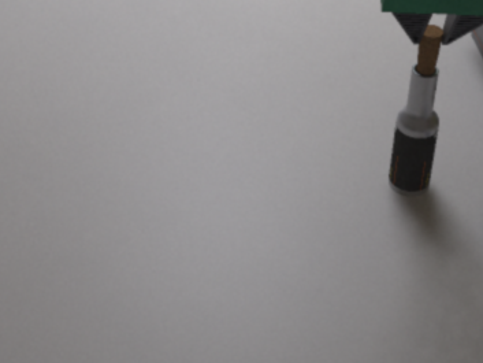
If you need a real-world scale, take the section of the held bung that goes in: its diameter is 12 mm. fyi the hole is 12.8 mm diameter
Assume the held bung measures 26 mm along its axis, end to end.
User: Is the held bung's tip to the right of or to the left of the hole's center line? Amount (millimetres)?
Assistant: right, 0.3 mm
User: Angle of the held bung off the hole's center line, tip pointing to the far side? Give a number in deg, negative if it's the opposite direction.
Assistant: 0
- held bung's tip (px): (425, 69)
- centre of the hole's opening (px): (425, 69)
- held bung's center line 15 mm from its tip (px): (429, 47)
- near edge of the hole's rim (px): (424, 76)
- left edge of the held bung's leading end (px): (416, 67)
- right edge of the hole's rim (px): (436, 71)
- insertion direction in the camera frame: [-0.09, 0.80, 0.60]
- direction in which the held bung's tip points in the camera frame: [-0.09, 0.80, 0.60]
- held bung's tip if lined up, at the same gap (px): (425, 69)
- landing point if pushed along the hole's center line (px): (425, 69)
